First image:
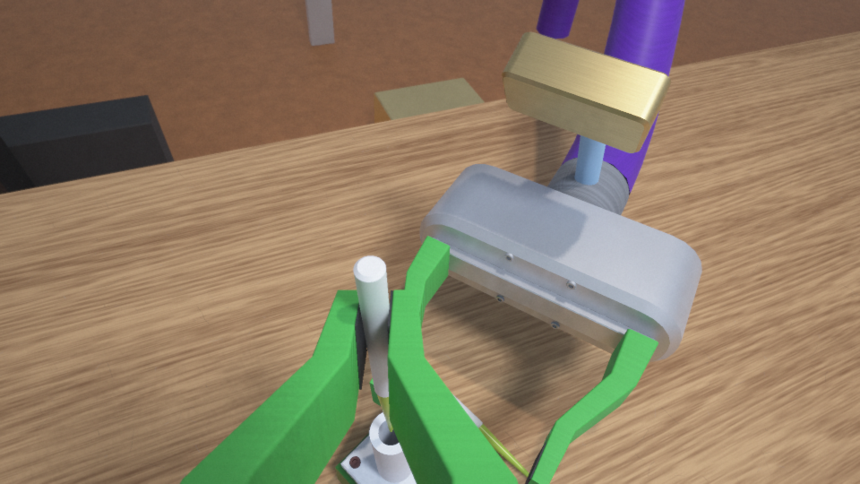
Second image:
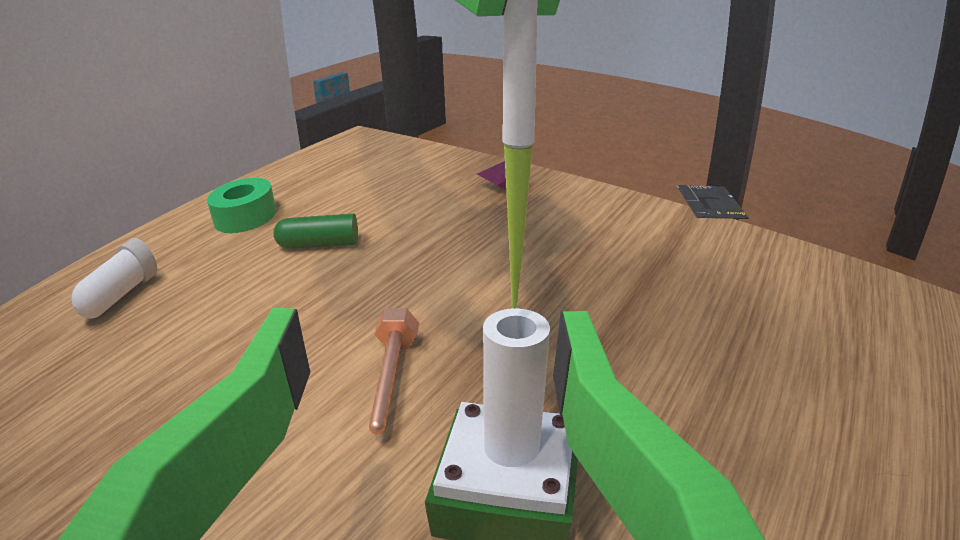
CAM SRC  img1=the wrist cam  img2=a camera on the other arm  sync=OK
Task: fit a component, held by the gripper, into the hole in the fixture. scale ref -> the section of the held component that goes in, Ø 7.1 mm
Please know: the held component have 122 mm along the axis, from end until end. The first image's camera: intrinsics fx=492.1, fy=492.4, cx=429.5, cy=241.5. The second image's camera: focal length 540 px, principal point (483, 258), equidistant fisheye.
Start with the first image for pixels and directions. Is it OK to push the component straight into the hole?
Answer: Yes. It's lined up and straight, so push it straight in.
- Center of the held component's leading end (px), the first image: (390, 430)
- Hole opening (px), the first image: (391, 432)
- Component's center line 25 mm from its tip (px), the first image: (388, 409)
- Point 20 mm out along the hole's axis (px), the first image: (389, 416)
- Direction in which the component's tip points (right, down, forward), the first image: [-0.02, 0.62, 0.78]
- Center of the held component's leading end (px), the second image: (514, 307)
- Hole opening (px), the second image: (516, 326)
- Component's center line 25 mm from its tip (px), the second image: (516, 227)
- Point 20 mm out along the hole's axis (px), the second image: (518, 266)
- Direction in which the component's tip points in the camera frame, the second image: [0.00, 0.88, 0.47]
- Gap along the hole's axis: 6.2 mm
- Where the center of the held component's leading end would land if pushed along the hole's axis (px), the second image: (513, 325)
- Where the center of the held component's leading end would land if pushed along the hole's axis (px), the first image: (391, 434)
